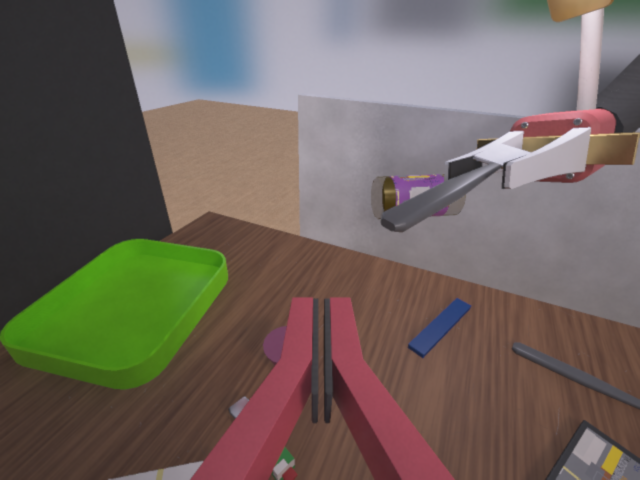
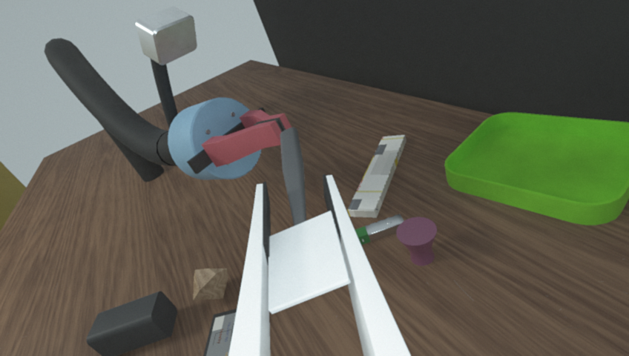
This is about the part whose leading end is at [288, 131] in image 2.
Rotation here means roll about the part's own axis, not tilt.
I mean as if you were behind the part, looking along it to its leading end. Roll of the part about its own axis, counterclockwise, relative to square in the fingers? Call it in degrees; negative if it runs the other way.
19.0
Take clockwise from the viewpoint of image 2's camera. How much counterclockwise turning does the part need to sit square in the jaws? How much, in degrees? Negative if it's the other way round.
-19.0
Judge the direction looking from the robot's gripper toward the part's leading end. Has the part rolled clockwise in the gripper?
No
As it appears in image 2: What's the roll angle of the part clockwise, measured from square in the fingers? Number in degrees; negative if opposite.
-19.0
